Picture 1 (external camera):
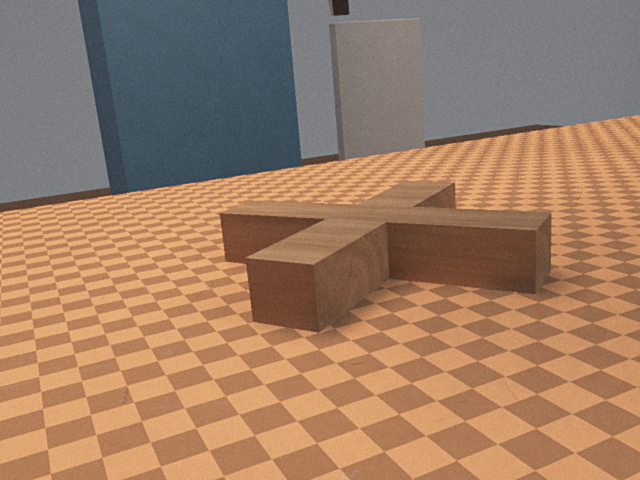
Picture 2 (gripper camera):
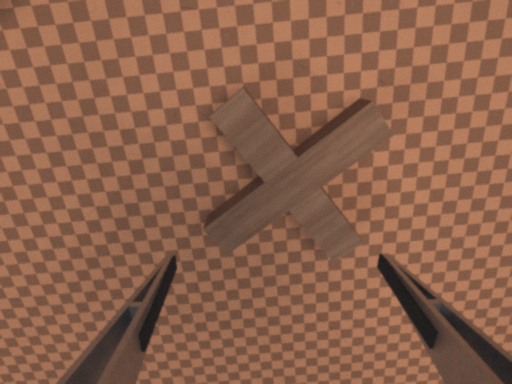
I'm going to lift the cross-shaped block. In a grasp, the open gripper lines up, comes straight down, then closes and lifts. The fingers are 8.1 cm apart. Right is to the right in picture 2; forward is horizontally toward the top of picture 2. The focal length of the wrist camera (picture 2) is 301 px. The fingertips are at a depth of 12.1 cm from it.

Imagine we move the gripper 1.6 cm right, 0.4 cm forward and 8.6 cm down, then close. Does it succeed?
Yes
